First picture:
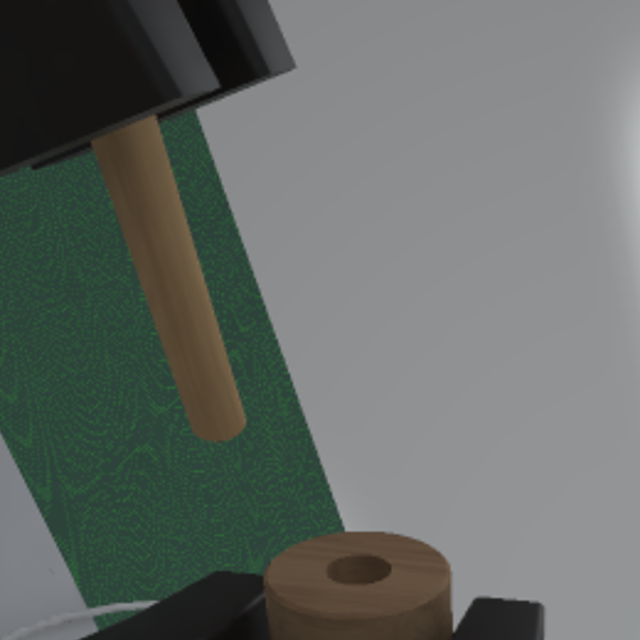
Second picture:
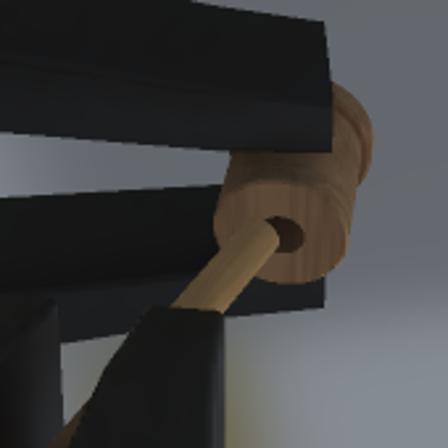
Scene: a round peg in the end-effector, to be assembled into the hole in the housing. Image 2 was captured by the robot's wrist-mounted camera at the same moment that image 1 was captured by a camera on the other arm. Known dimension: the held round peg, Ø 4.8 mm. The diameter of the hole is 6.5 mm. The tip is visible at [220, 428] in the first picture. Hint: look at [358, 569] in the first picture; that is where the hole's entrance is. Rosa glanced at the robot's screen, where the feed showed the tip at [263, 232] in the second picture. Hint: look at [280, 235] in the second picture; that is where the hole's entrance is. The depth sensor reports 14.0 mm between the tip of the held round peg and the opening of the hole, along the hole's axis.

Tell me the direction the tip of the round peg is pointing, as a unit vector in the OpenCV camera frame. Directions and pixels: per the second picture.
[0.37, -0.65, 0.66]

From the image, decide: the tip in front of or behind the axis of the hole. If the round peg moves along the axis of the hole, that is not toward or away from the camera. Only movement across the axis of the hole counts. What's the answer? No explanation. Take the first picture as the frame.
Behind

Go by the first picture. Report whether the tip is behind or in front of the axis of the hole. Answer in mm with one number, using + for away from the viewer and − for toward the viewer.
+4.2

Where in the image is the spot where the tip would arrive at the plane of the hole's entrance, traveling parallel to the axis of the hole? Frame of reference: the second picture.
[279, 162]

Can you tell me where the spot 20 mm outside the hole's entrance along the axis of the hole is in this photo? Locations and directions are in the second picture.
[258, 339]

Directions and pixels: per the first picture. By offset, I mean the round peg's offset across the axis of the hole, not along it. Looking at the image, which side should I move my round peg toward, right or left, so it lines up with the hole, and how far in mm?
Right, 11.3 mm

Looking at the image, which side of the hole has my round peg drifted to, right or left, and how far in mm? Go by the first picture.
Left, 11.3 mm

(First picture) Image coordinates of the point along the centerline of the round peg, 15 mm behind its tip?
[176, 291]

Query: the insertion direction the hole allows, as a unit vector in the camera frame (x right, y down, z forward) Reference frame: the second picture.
[0.02, -0.72, 0.69]

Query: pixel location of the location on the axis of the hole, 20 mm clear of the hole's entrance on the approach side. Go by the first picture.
[344, 377]

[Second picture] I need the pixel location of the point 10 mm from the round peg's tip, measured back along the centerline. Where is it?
[220, 282]

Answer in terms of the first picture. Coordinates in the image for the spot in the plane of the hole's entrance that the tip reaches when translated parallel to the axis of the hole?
[238, 559]

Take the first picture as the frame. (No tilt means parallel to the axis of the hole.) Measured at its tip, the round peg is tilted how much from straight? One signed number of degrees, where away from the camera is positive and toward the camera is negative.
+19°

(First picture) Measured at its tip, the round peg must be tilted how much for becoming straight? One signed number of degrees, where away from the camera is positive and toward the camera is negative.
-19°
